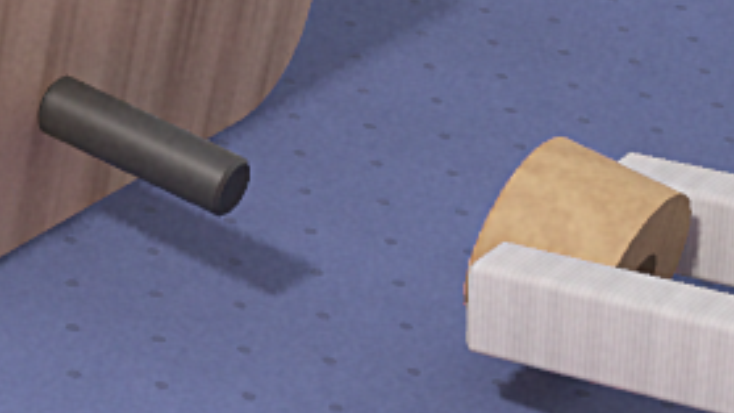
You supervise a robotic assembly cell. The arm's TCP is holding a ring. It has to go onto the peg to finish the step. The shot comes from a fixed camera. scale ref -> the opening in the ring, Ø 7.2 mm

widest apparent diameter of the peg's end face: 55 px
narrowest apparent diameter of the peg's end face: 22 px
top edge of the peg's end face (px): [246, 163]
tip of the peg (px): [234, 188]

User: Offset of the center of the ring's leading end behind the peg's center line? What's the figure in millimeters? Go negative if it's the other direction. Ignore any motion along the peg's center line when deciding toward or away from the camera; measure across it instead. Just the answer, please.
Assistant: 20.8

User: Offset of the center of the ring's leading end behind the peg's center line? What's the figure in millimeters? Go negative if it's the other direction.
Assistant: 20.8
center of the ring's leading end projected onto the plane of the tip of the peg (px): [343, 147]
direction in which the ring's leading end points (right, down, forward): [-0.78, -0.47, 0.41]

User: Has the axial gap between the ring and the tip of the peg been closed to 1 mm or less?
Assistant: no

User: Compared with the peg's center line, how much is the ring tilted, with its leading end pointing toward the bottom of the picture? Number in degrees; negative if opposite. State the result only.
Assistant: -1
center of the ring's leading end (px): [516, 227]
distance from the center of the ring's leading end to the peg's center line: 22.4 mm
